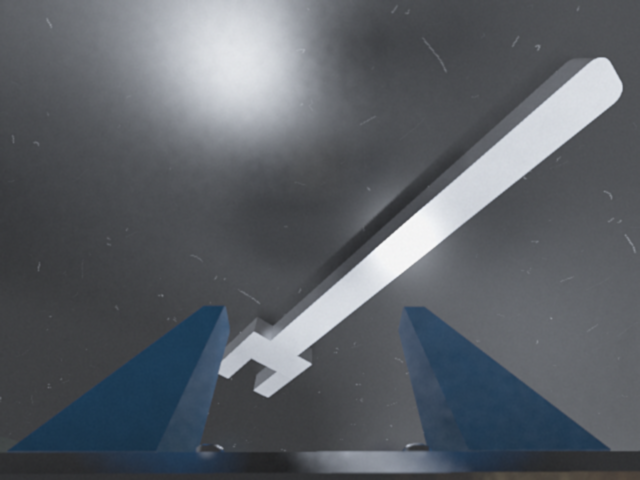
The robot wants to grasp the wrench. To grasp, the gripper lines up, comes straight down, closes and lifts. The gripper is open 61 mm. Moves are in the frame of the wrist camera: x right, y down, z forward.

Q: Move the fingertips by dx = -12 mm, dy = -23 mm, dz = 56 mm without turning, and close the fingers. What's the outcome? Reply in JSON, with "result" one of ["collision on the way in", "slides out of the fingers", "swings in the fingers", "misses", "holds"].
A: {"result": "collision on the way in"}

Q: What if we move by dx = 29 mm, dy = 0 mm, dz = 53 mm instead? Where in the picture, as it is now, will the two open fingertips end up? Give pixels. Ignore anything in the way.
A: (312, 291) and (427, 292)

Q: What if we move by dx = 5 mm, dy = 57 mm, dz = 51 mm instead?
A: (267, 401) and (384, 401)

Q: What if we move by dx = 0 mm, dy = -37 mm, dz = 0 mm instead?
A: (227, 210) and (400, 212)

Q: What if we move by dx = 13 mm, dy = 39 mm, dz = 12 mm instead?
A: (269, 408) and (424, 408)
